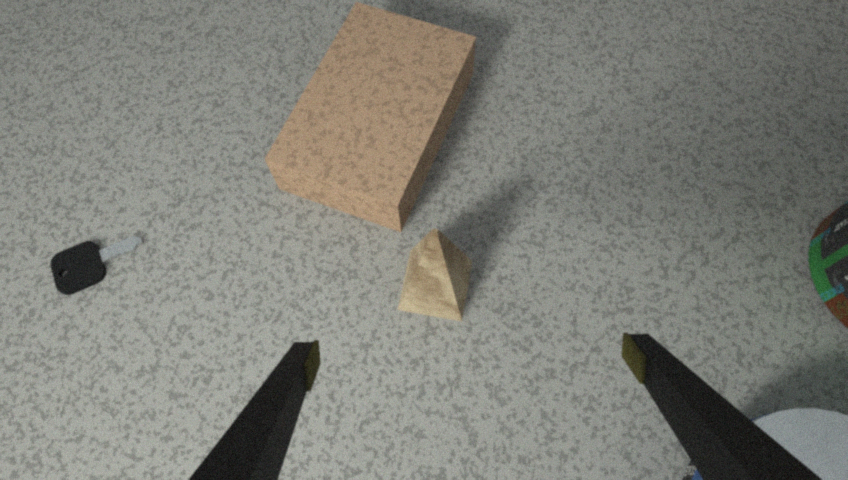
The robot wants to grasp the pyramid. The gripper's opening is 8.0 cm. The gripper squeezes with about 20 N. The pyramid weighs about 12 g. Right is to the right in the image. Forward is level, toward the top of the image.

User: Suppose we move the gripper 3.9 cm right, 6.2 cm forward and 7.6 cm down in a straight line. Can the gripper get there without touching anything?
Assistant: No
